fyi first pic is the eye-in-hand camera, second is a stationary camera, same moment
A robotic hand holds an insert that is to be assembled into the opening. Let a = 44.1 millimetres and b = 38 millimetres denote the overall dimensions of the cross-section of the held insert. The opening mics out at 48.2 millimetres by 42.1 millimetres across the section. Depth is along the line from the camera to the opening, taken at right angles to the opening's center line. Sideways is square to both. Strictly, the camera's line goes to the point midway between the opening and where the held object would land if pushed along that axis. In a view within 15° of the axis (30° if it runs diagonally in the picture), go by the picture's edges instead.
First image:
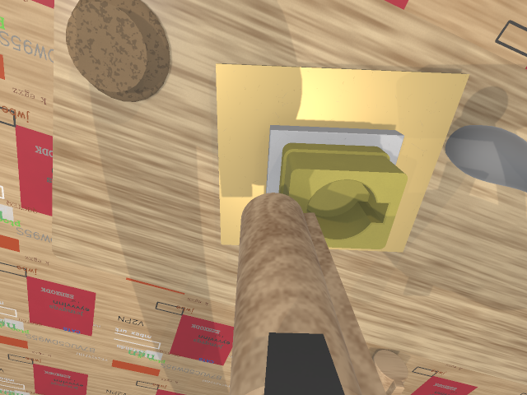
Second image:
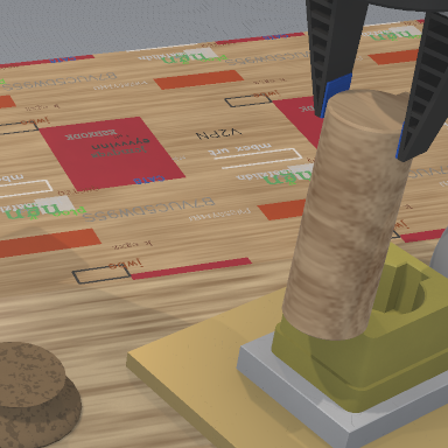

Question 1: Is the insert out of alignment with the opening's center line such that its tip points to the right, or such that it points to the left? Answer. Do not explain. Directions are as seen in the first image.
Left
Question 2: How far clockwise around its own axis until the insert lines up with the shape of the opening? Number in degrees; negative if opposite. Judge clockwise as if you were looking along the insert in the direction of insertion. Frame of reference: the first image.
3
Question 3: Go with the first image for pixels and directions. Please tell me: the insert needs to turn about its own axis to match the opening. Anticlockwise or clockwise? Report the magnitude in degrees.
3 deg clockwise
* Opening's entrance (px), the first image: [341, 212]
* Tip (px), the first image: [272, 219]
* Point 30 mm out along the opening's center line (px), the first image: [356, 242]
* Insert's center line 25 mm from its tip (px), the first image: [275, 245]
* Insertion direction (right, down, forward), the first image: [0.02, -0.48, 0.88]
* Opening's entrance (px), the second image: [378, 286]
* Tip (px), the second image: [324, 316]
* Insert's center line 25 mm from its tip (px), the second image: [335, 270]
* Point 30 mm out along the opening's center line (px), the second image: [392, 233]
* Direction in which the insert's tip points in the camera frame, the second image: [-0.04, 0.82, 0.57]
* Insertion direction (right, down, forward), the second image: [-0.02, 0.81, 0.59]
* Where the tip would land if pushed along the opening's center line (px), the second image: [323, 321]
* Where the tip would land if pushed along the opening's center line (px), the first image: [272, 217]
